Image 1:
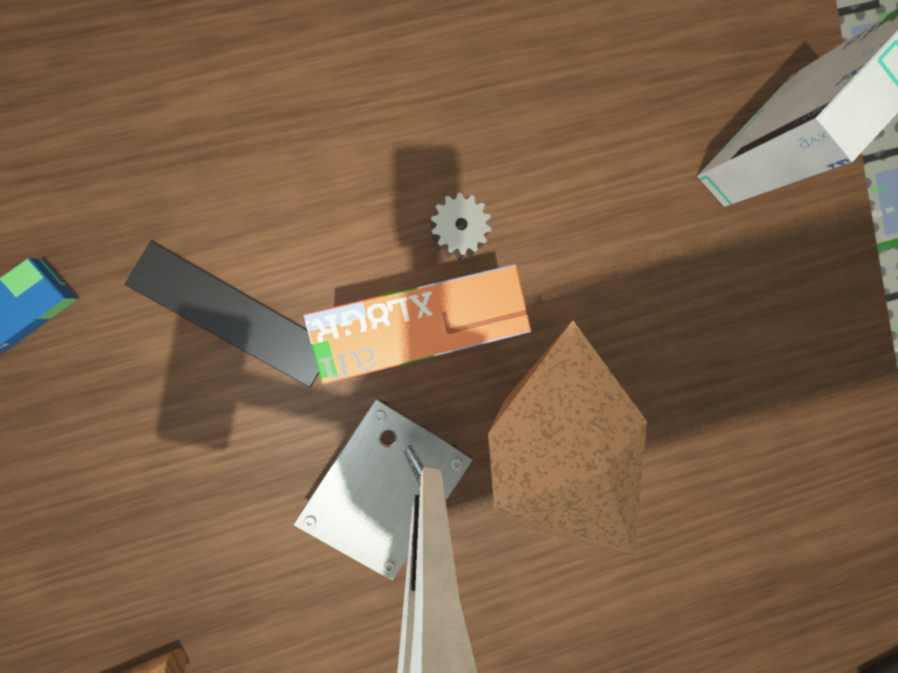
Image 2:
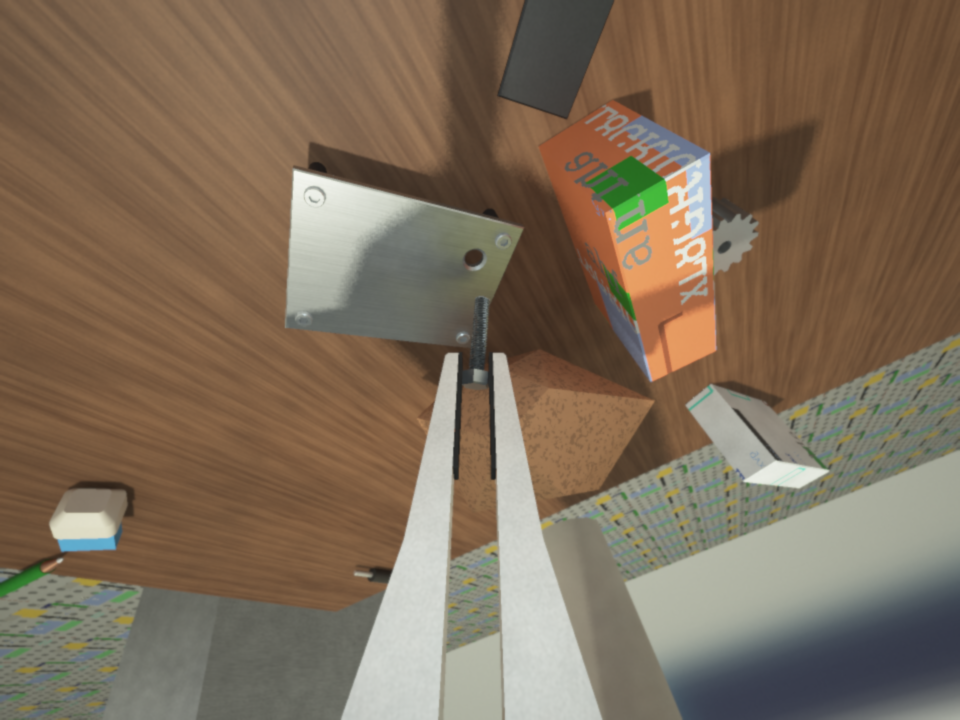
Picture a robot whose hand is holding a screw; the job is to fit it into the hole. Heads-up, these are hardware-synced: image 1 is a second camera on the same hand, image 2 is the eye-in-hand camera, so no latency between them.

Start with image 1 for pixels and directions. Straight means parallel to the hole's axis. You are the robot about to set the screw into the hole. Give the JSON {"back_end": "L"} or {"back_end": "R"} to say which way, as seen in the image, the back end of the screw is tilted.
{"back_end": "R"}
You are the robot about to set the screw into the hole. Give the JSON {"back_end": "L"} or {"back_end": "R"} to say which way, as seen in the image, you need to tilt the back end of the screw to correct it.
{"back_end": "L"}
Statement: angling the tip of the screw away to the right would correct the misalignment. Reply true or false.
true
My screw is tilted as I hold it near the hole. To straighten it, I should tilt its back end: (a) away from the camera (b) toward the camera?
b
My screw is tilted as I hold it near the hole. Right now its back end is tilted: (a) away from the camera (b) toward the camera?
a
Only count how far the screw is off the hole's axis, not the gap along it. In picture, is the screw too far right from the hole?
Yes
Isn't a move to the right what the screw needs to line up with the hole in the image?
No
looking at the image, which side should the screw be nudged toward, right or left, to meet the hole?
left
